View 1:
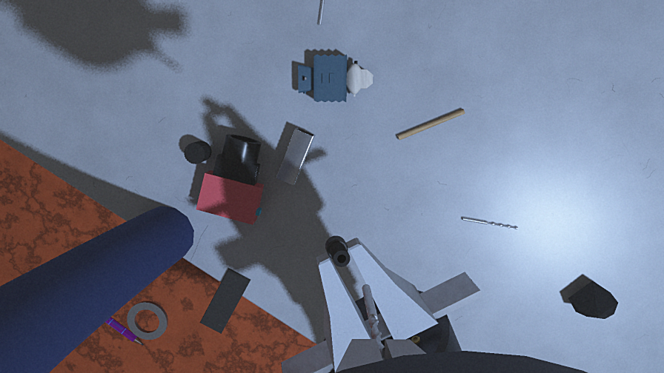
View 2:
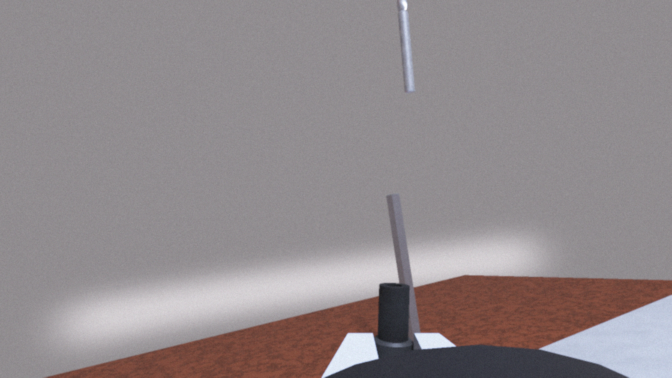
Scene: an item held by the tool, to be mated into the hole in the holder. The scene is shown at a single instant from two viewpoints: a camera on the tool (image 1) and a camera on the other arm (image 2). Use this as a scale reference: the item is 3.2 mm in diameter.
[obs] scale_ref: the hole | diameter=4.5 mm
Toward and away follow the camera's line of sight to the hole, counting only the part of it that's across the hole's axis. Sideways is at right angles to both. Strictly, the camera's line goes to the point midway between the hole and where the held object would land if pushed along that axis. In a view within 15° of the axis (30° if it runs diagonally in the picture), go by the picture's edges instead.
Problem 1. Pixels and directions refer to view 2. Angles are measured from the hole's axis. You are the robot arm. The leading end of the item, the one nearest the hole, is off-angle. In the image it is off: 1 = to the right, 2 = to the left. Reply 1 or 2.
1

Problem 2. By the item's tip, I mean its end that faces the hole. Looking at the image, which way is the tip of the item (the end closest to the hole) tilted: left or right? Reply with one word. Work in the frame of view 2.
right

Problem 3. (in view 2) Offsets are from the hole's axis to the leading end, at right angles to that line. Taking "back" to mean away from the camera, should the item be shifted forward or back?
forward

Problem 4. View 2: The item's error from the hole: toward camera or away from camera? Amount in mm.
Away from camera, 6.7 mm.

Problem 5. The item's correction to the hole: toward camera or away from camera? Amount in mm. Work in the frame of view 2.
Toward camera, 6.7 mm.

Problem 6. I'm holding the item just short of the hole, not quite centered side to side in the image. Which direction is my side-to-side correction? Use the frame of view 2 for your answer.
Leftward.

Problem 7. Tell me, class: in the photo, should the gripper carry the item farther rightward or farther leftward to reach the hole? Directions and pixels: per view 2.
It should carry it farther leftward.

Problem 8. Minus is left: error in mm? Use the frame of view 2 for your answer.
2.9 mm
